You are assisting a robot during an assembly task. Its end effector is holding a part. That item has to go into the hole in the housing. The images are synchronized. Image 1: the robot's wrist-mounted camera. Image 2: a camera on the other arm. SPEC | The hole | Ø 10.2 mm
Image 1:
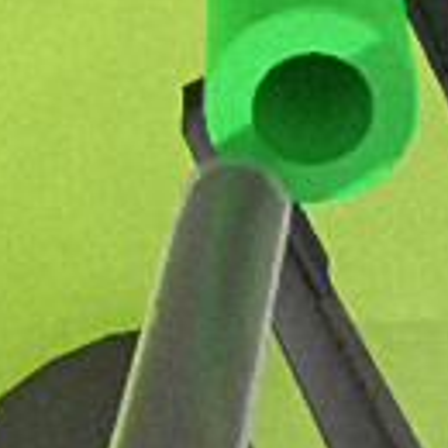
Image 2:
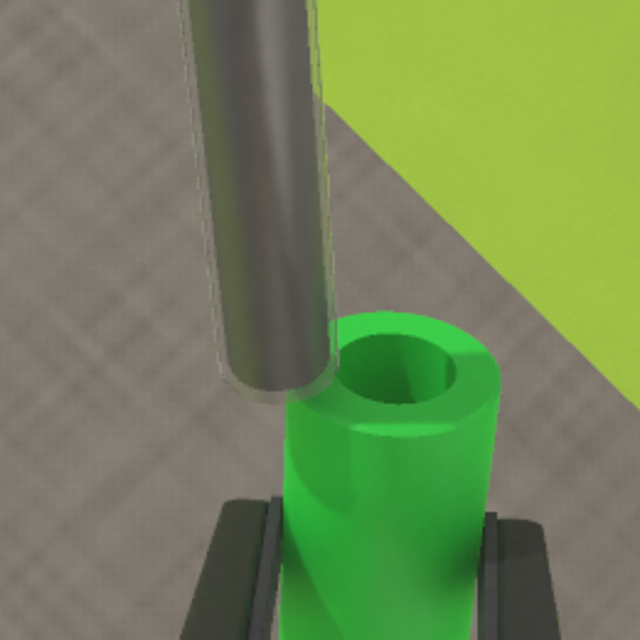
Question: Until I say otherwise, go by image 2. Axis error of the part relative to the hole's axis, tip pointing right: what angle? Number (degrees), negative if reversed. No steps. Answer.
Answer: 6
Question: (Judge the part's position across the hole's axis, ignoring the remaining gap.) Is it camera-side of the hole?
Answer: Yes.
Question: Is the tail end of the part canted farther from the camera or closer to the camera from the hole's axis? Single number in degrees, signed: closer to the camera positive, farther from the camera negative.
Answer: -3
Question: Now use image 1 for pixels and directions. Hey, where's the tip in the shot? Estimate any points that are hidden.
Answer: (235, 199)
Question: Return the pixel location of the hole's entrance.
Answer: (312, 109)
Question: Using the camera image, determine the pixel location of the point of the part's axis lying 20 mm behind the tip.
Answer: (208, 321)
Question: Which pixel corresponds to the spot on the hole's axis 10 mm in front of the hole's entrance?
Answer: (316, 165)
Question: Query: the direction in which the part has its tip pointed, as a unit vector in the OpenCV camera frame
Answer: [0.13, -0.59, 0.80]
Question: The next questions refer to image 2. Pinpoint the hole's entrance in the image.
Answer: (395, 367)
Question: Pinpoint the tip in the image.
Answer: (280, 375)
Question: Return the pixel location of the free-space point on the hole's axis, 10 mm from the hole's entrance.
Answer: (403, 263)
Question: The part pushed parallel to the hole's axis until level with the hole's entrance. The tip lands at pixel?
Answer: (280, 387)
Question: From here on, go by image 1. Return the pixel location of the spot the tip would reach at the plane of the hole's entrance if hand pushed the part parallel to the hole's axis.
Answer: (235, 193)
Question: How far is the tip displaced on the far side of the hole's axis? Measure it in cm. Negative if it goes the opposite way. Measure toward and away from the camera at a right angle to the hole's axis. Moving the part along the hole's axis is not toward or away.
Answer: 0.73
